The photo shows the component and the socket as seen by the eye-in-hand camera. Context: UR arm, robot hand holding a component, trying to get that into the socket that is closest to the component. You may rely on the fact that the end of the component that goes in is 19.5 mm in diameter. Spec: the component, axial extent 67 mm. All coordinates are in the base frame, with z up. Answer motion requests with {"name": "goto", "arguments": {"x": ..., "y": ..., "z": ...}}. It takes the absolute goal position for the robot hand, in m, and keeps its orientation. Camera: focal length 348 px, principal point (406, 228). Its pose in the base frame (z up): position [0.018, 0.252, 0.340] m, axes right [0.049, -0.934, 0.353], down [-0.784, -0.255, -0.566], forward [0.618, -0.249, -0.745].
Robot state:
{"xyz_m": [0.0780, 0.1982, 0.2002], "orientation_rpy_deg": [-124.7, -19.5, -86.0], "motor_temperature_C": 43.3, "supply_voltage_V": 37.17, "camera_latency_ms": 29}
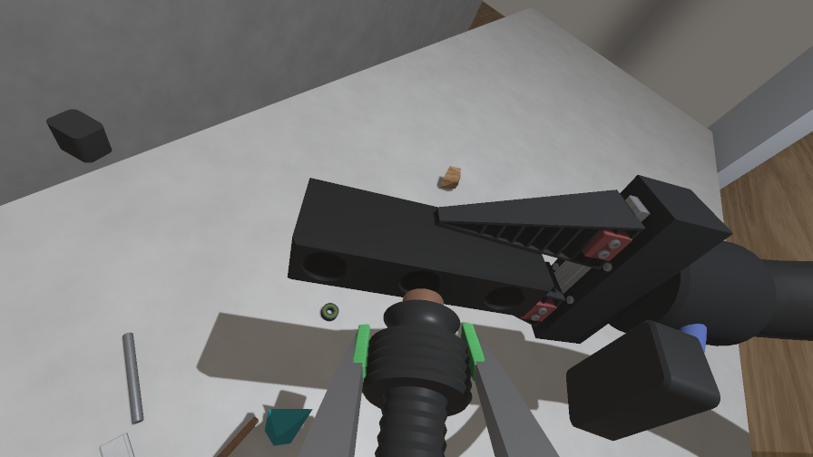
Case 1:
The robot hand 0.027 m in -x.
{"name": "goto", "arguments": {"x": 0.0510, "y": 0.1982, "z": 0.2002}}
